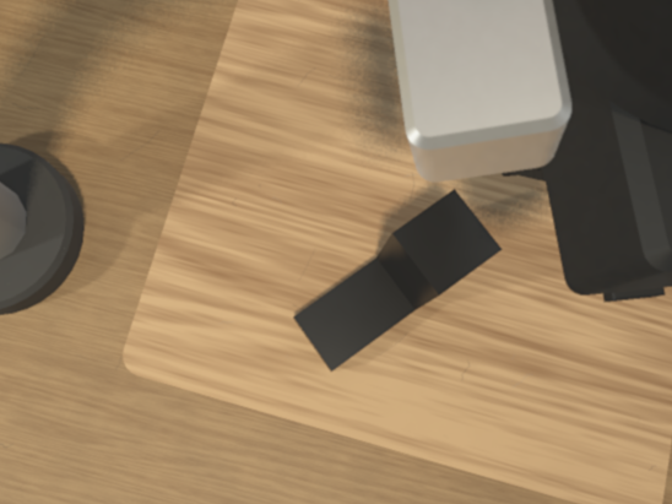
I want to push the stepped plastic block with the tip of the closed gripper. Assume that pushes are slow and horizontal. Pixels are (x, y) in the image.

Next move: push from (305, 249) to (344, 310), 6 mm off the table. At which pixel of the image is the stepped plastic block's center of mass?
(415, 267)

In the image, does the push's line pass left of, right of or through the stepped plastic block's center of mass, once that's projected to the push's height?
Left of it

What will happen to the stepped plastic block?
It slides, and turns counterclockwise by about 25° (seen from above).
